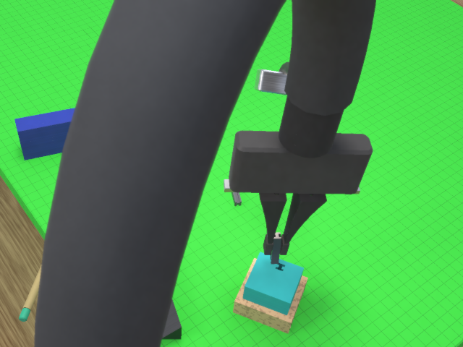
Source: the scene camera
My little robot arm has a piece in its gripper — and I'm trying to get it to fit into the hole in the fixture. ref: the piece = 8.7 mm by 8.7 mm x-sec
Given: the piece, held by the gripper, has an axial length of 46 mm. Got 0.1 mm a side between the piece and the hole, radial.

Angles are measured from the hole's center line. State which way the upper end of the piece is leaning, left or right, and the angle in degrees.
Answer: Left, 3 degrees
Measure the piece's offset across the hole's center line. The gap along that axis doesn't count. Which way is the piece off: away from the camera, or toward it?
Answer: away
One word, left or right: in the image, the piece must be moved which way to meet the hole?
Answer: right
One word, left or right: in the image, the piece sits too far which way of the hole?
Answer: left
